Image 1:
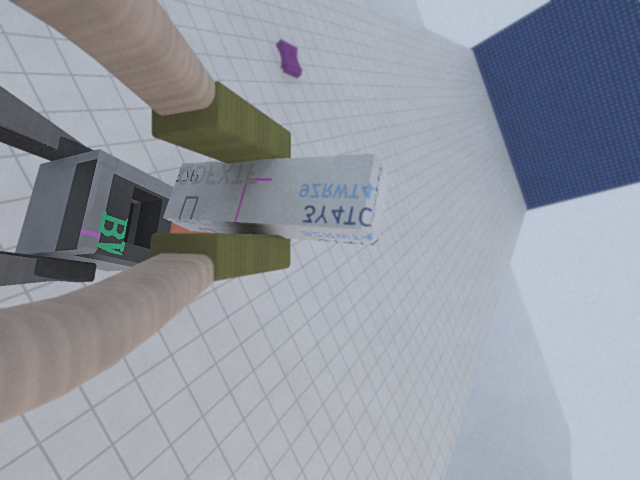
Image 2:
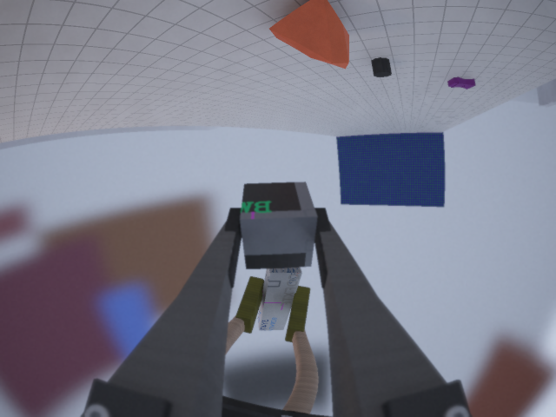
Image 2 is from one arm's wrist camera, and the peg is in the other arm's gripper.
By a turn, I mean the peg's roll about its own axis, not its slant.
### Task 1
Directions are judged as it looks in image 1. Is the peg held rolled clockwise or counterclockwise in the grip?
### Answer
Clockwise
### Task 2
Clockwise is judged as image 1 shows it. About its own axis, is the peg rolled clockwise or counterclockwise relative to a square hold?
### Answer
Clockwise
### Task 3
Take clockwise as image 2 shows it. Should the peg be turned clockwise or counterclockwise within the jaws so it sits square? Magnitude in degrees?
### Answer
18.6° clockwise
